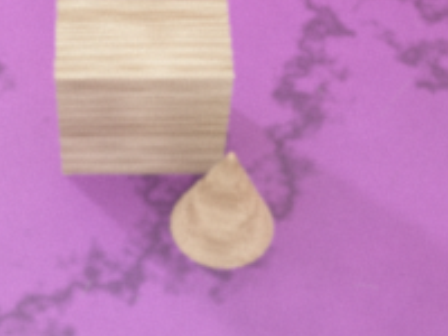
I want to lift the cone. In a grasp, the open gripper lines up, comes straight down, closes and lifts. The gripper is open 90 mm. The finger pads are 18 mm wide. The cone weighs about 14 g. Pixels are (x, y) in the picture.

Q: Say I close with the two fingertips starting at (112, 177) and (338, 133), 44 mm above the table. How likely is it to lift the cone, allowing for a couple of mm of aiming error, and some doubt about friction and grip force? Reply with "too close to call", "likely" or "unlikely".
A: likely
